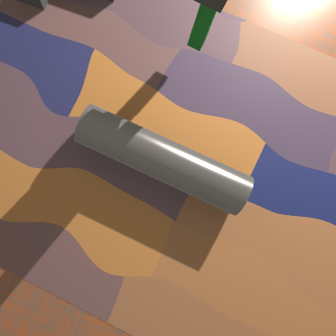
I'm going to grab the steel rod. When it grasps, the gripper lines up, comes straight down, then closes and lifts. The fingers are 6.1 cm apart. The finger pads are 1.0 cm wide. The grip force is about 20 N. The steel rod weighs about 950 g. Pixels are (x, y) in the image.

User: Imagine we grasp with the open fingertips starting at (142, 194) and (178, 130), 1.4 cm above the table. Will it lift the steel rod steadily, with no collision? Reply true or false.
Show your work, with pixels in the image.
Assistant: Way in: clear.
The fingers overlap it by 2.0 cm from their tips.
Width at the pads: 3.3 cm
Once gripped, the pads press on it head-on.
Weight: about 950 g
Center of mass: (161, 158), 0.1 cm horizontally from the middle of where it's gripped
The pads can hold that.
Answer: true
